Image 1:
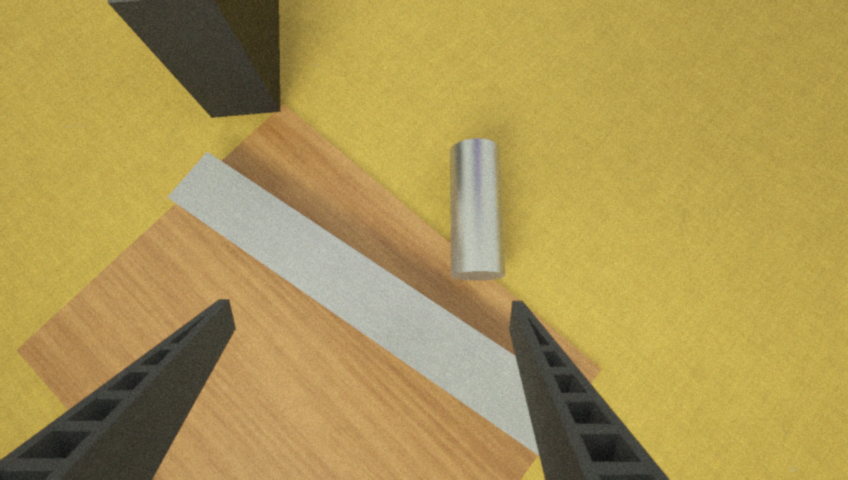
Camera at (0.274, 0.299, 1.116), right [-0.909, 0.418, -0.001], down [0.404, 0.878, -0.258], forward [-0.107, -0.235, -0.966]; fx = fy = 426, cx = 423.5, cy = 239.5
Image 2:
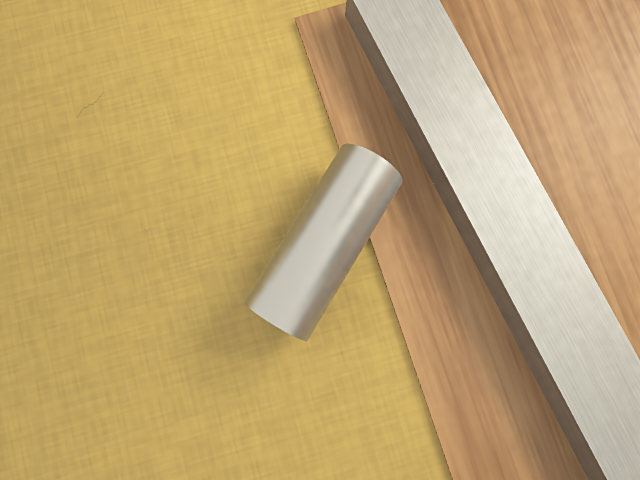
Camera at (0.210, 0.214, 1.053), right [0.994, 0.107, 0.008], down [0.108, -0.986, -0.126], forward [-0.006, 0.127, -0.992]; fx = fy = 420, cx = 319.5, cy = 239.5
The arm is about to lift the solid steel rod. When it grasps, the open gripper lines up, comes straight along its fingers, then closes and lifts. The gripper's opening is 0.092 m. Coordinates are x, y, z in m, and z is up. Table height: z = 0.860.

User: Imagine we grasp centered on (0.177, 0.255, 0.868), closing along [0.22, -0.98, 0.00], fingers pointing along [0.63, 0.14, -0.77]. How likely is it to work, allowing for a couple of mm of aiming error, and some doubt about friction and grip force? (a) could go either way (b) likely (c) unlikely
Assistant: c
